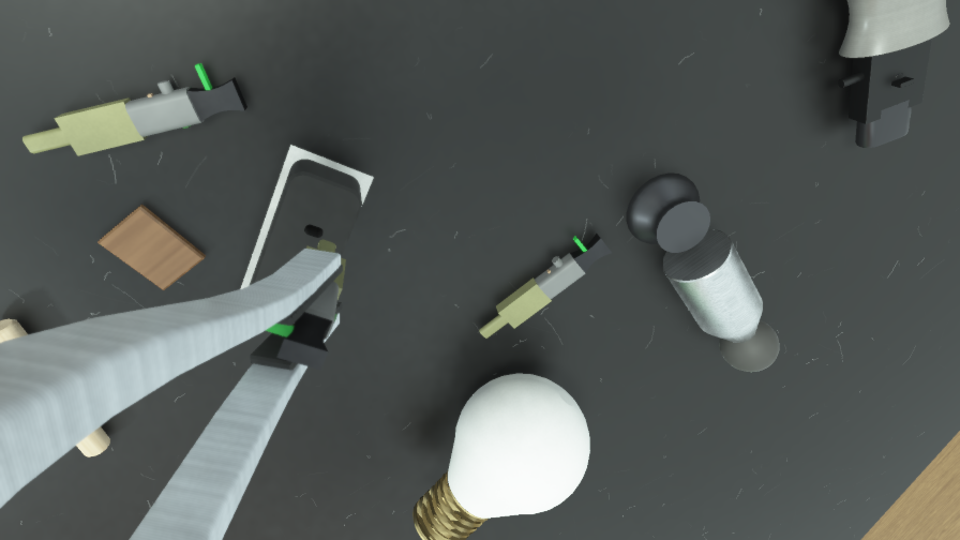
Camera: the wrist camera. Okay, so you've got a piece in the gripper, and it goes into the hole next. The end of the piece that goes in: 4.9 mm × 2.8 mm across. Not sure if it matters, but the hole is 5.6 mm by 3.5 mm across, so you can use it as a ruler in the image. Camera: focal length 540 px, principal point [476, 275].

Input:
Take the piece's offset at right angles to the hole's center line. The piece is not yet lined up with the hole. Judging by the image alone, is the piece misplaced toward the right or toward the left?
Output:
Toward the right

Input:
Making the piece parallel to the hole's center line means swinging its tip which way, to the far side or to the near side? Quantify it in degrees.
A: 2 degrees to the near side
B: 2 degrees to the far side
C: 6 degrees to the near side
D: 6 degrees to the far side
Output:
A

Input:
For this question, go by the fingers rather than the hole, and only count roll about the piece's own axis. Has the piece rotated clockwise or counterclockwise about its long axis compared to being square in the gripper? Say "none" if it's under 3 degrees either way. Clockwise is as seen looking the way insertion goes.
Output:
clockwise

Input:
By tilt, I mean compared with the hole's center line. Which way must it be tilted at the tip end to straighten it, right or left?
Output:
left

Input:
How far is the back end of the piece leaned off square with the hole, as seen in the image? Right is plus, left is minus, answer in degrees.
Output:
-4°

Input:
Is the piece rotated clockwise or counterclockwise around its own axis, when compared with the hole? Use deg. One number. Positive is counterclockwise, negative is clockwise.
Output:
0
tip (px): [327, 245]
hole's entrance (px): [313, 231]
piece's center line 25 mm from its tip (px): [319, 281]
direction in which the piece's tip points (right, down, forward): [-0.17, -0.41, 0.90]
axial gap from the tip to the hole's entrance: 10.2 mm
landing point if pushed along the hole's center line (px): [327, 231]
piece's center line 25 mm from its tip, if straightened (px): [325, 285]
